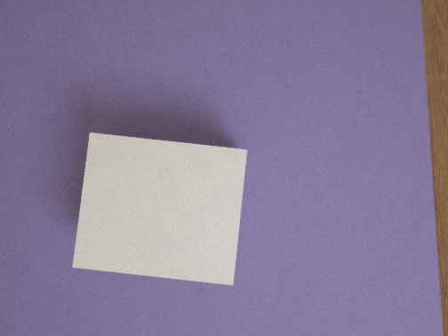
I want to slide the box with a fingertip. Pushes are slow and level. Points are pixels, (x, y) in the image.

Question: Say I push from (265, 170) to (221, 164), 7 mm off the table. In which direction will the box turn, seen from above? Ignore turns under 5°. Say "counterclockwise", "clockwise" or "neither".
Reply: counterclockwise
